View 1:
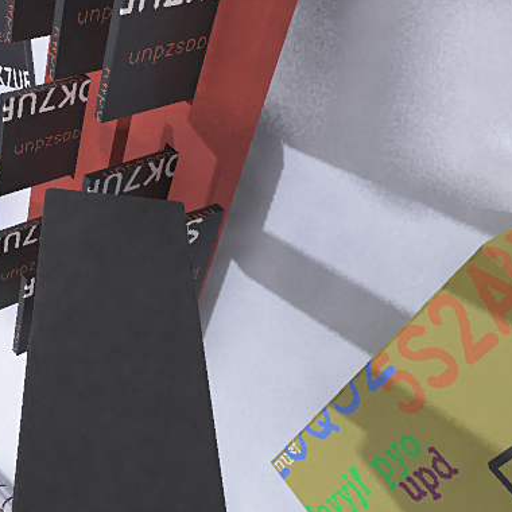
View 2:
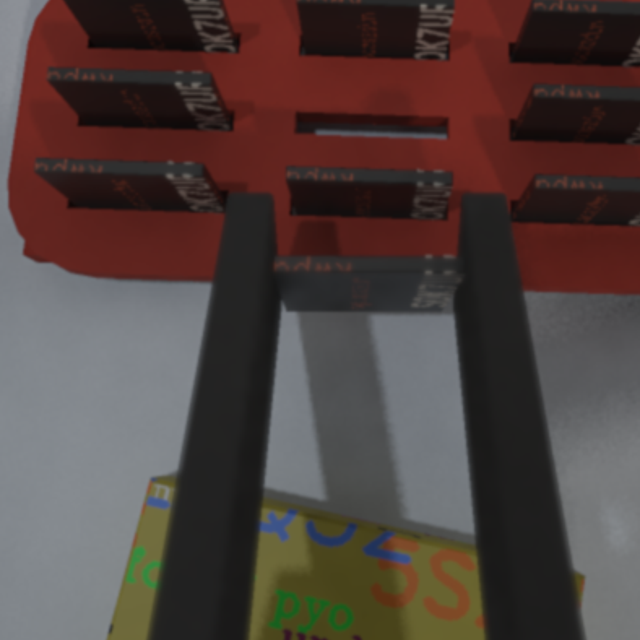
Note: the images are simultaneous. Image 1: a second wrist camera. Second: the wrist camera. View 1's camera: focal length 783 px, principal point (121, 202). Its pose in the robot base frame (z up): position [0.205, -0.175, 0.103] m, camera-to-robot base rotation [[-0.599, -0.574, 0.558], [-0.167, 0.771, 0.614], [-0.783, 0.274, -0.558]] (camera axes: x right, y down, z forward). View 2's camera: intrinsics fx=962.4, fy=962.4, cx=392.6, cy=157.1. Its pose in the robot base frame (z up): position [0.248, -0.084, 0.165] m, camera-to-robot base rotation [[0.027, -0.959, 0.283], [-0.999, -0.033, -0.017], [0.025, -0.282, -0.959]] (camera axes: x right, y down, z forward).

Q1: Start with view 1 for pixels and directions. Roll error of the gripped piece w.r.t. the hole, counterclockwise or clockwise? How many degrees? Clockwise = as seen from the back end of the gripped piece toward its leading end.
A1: counterclockwise, 2°
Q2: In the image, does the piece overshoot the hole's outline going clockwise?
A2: No.
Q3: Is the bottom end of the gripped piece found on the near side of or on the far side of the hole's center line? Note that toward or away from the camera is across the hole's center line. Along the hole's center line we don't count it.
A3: near side
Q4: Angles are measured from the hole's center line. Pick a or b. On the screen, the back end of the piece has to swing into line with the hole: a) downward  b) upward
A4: a
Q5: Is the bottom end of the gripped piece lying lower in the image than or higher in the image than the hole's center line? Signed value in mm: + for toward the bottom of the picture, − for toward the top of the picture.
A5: +23.2
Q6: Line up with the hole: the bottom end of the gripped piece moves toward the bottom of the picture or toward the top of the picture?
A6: up
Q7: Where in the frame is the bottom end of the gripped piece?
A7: (205, 259)
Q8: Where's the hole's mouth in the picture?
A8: (115, 162)
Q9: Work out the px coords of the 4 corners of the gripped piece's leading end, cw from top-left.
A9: (217, 202), (225, 209), (194, 310), (187, 303)
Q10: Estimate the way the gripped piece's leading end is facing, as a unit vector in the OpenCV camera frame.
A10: [0.79, -0.24, 0.56]
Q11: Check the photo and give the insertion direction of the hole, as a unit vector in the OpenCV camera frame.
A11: [0.78, -0.27, 0.56]
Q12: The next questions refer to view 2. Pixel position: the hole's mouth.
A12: (372, 125)
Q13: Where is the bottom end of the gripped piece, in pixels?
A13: (364, 305)
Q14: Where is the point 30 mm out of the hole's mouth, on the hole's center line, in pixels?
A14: (373, 56)
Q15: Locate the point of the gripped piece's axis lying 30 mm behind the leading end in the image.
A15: (369, 267)
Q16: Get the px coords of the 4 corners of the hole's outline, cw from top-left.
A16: (295, 111), (449, 116), (449, 138), (294, 133)
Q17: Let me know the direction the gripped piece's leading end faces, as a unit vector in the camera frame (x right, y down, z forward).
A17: [-0.05, 0.31, 0.95]
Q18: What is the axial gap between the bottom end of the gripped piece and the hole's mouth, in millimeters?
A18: 2.4 mm
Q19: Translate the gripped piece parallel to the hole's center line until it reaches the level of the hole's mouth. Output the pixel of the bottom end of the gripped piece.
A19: (364, 307)
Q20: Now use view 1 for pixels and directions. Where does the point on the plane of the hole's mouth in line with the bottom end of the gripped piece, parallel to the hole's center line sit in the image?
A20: (214, 255)
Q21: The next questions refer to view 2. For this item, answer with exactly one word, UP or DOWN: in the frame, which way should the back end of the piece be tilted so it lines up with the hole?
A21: DOWN
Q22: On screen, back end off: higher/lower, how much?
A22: Higher, 2°
